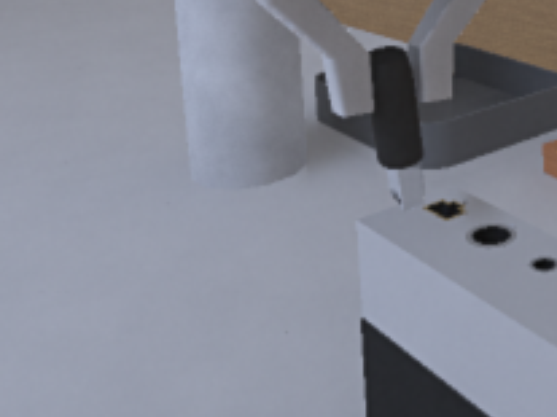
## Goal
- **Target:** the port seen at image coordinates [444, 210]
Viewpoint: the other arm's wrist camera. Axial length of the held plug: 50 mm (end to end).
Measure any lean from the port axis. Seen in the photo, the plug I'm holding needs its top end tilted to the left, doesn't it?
No
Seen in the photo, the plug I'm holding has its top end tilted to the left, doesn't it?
Yes
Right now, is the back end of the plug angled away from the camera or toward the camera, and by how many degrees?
Toward the camera, 8 degrees
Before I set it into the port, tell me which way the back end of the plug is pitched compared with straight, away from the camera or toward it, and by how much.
Toward the camera by 8°
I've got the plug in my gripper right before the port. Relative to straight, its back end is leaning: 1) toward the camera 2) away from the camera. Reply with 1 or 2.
1
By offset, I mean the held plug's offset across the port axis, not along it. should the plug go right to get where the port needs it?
yes
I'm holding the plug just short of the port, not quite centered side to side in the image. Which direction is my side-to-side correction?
Rightward.
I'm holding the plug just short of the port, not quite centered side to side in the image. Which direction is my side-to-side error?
Leftward.
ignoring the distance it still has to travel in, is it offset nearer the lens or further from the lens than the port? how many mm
nearer the lens, 6.8 mm
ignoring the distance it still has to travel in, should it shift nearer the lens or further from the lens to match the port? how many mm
further from the lens, 6.8 mm
